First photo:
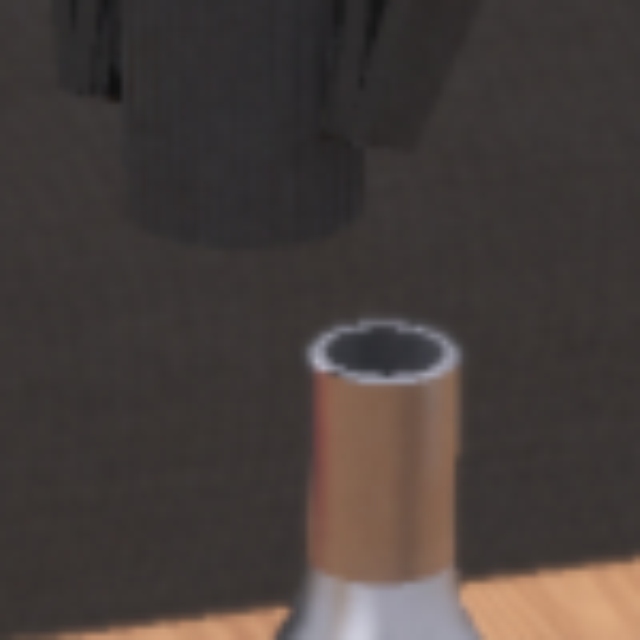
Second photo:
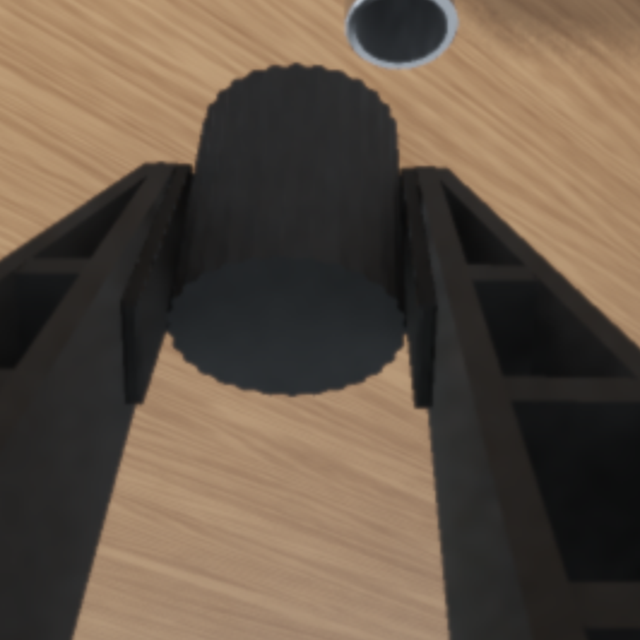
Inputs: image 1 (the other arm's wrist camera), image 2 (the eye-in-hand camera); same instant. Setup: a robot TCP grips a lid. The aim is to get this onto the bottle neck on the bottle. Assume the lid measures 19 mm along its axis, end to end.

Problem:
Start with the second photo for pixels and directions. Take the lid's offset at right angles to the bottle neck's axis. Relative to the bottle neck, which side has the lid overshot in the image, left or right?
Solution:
Left
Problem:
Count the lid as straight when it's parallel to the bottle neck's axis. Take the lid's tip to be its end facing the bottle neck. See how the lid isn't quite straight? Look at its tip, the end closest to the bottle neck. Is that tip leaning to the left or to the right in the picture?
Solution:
Right
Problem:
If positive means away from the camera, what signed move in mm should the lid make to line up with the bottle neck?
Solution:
-3.2 mm
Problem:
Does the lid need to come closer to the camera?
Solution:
Yes.
